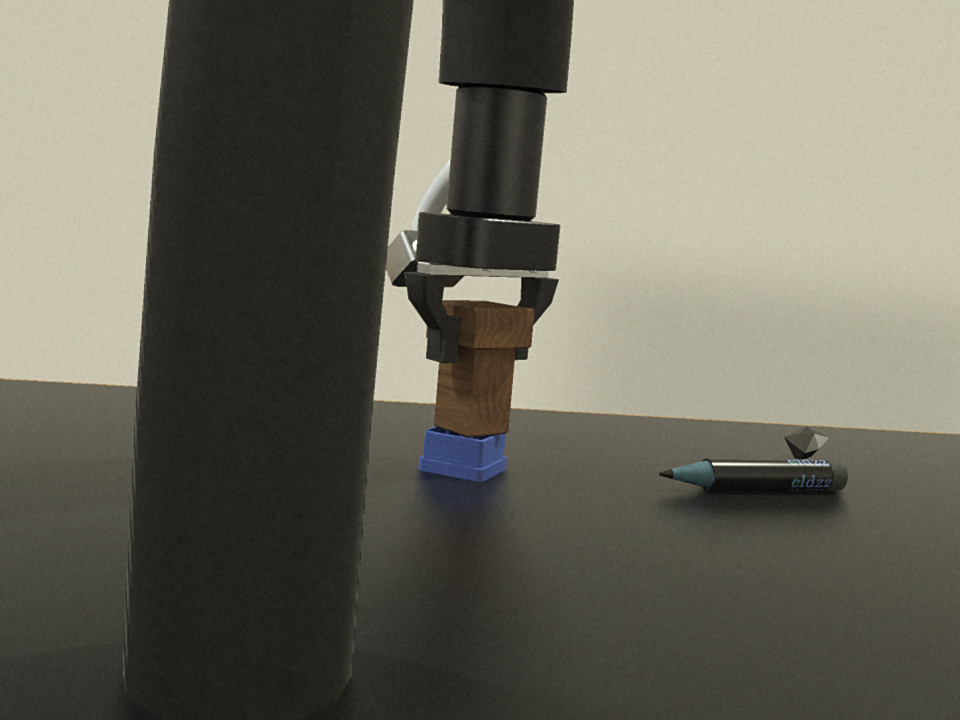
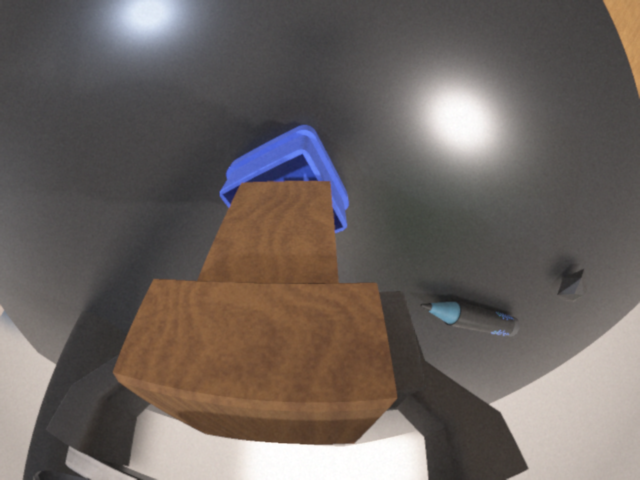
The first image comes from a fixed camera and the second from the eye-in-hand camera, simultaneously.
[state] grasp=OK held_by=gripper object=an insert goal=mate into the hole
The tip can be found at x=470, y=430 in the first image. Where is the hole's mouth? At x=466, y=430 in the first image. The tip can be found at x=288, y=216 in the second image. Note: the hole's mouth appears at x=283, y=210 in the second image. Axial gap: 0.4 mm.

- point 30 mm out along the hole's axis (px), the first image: x=470, y=378
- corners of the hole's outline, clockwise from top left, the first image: x=427, y=430, x=452, y=421, x=504, y=430, x=481, y=440
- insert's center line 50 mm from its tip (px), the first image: x=478, y=342
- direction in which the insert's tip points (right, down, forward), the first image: [-0.08, 0.99, 0.13]
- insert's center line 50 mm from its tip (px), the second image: x=271, y=340
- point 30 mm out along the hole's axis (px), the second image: x=272, y=271
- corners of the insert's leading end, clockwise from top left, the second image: x=246, y=184, x=326, y=182, x=325, y=244, x=257, y=245
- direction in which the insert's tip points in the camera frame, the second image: [-0.01, -0.64, 0.77]
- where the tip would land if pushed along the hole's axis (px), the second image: x=288, y=215
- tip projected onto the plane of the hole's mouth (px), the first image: x=470, y=431

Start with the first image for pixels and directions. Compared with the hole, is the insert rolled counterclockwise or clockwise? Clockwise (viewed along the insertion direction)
clockwise

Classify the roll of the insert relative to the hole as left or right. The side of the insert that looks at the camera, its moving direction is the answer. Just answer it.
left

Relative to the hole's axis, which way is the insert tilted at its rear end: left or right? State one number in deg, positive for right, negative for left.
-0.1

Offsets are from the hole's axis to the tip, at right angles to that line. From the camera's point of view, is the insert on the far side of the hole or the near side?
The near side
